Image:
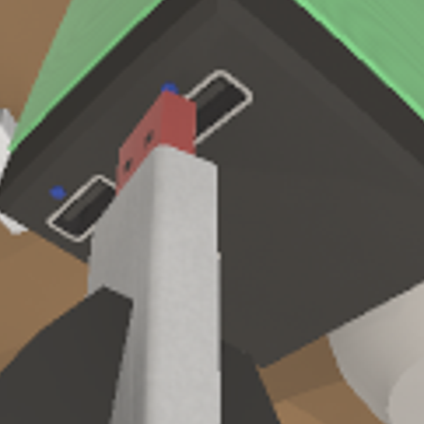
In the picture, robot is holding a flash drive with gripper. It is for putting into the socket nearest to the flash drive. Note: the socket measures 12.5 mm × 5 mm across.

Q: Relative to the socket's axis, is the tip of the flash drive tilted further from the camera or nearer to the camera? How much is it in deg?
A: 4° nearer
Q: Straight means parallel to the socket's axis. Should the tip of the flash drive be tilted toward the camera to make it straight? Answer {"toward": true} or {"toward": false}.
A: {"toward": false}
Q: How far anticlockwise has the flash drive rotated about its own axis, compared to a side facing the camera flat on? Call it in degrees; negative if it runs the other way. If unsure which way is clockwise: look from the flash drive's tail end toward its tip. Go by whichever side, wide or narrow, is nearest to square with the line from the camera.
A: -26
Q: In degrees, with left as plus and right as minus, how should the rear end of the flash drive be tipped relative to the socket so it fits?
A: +6°
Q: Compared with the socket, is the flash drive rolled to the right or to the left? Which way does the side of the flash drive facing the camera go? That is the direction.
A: left
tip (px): [157, 125]
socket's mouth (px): [201, 112]
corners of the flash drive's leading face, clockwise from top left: [164, 88], [197, 101], [150, 160], [119, 149]
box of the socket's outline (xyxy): [154, 73, 249, 148]
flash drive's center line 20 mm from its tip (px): [149, 251]
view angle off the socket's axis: 38°
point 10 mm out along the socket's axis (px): [191, 163]
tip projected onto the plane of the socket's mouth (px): [160, 110]
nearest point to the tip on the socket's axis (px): [198, 127]
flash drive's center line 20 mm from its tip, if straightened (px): [131, 240]
